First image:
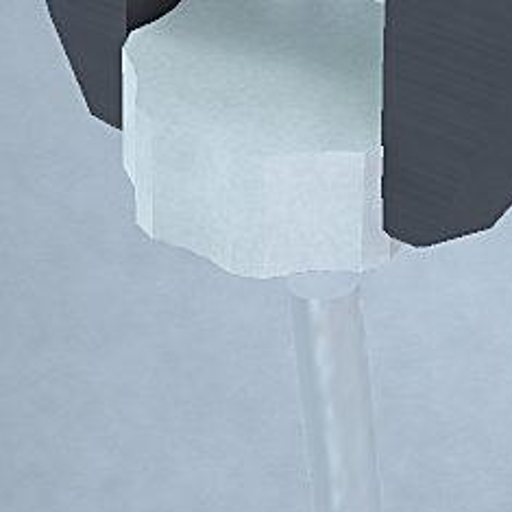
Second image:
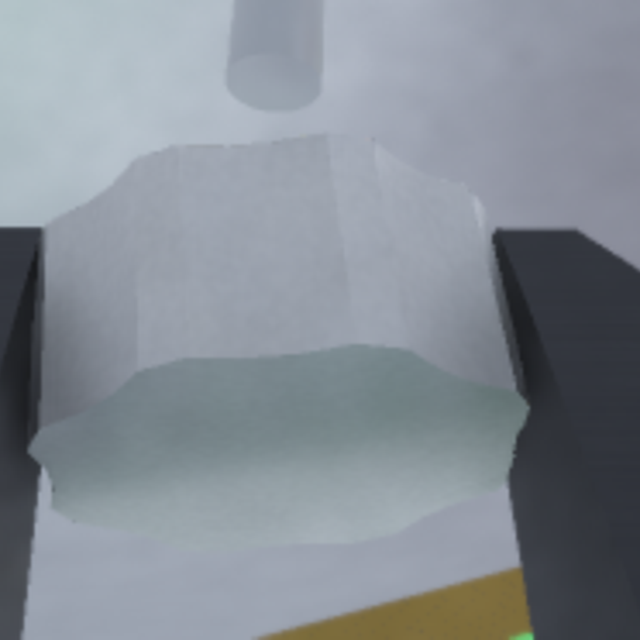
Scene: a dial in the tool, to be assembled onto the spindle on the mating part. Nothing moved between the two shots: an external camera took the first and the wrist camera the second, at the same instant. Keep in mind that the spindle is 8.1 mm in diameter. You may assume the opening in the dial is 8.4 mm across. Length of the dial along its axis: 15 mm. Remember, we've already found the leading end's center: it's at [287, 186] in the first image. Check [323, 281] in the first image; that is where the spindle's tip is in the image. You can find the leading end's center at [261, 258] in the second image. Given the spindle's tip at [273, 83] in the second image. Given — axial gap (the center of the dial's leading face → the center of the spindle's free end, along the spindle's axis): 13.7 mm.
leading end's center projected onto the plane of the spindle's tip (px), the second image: [271, 111]
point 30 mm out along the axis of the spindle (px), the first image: [296, 34]
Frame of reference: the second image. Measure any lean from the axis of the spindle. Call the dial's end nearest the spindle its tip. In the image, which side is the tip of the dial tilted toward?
Left
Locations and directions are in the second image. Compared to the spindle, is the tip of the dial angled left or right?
Left.
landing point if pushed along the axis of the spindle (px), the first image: [299, 297]
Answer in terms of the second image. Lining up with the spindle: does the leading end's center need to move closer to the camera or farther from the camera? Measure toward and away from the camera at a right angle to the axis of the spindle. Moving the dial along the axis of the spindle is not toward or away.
closer
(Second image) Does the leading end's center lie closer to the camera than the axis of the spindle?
no
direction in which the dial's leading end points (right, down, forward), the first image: [-0.07, 0.76, 0.65]
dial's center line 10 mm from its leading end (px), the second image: [273, 386]
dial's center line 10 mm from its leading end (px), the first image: [288, 108]
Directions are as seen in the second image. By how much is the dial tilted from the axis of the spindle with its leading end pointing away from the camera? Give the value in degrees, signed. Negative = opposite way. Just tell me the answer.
0
